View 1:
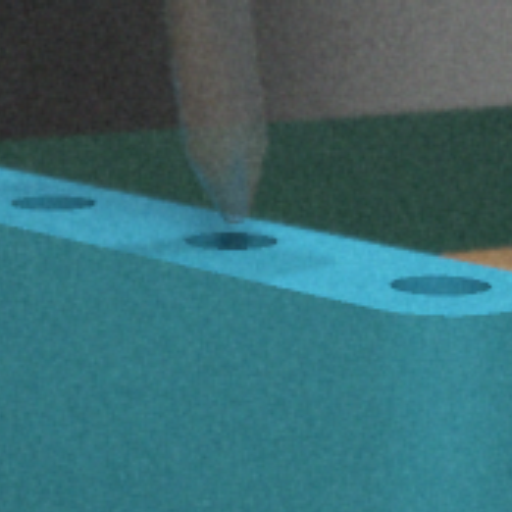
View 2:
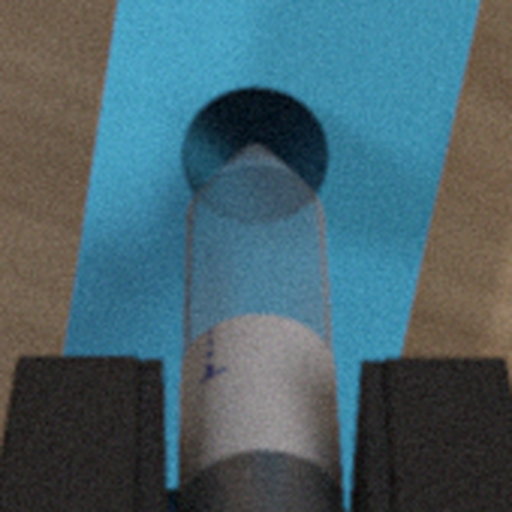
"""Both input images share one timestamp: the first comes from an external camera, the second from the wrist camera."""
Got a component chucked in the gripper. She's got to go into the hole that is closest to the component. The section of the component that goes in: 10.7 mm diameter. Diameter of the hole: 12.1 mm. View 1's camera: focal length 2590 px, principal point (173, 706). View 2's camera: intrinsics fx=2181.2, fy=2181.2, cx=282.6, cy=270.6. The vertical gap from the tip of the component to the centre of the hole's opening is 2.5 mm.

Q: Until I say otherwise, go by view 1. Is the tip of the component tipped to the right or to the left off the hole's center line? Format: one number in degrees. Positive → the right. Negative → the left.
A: +9
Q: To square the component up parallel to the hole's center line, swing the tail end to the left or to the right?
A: Right
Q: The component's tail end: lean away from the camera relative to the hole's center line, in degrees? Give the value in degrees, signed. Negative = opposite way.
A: +6
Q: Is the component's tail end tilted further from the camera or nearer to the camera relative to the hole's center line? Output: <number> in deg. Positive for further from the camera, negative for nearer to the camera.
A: +6
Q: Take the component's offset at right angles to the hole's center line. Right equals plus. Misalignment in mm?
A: 0.6 mm
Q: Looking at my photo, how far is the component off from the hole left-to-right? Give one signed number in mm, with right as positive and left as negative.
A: +0.6 mm
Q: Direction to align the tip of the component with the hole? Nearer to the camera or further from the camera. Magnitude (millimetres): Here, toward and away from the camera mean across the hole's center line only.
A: 0.4 mm further
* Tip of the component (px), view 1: (236, 222)
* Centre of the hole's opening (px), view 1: (231, 241)
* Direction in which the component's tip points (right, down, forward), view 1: [0.15, 0.96, 0.25]
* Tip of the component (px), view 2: (253, 159)
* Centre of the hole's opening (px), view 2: (255, 156)
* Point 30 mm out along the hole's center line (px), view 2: (253, 311)
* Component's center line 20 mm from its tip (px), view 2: (256, 302)
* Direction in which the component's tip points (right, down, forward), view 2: [-0.02, -0.56, 0.83]
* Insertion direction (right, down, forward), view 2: [-0.01, -0.40, 0.92]
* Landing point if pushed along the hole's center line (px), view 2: (253, 148)
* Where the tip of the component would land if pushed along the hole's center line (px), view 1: (236, 241)
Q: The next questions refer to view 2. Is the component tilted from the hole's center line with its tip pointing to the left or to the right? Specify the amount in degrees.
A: 1° left
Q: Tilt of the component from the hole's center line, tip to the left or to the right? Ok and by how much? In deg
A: 1° left
